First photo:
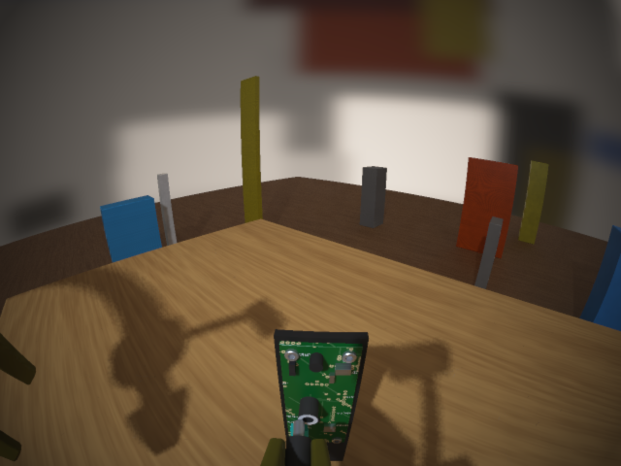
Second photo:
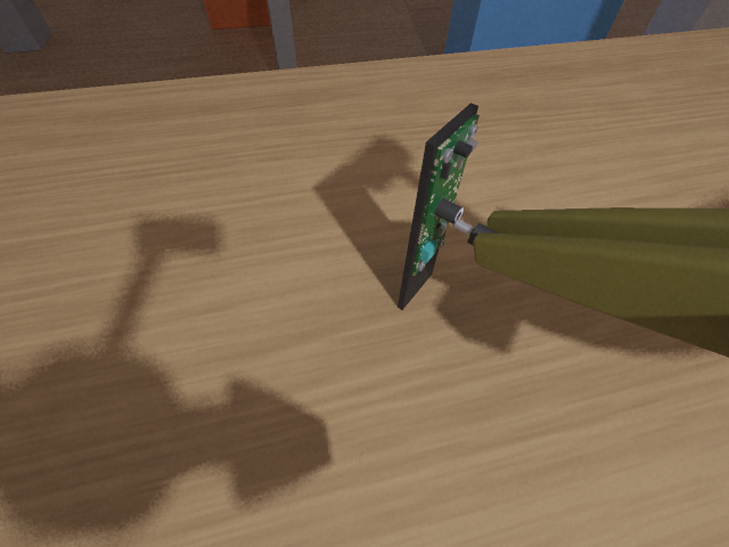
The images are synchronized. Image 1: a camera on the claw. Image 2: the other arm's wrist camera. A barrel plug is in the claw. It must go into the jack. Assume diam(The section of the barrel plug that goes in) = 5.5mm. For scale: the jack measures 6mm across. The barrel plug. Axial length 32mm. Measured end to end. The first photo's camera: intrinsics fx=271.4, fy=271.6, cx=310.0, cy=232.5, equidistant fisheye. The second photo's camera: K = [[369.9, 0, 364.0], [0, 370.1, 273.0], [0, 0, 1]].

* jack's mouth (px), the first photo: [307, 419]
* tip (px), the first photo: [299, 421]
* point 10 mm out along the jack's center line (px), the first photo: [306, 436]
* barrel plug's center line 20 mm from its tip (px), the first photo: [298, 455]
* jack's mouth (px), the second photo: [458, 216]
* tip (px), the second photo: [454, 222]
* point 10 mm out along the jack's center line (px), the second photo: [475, 224]
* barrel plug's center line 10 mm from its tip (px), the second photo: [471, 231]
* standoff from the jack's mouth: 0.4 mm
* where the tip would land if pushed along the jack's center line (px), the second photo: [454, 222]
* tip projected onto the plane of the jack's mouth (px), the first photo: [299, 420]
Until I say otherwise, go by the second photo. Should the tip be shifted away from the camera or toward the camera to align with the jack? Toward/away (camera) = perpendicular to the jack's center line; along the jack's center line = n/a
away
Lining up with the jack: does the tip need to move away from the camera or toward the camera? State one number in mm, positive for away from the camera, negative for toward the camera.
2.4
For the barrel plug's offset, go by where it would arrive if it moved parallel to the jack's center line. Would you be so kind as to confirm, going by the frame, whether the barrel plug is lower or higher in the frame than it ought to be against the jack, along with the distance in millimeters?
Lower, 3.9 mm
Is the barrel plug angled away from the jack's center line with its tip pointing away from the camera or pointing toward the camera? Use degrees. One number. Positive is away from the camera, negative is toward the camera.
-6.3
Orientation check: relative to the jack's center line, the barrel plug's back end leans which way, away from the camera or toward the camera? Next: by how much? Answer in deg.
away, 6.3 degrees
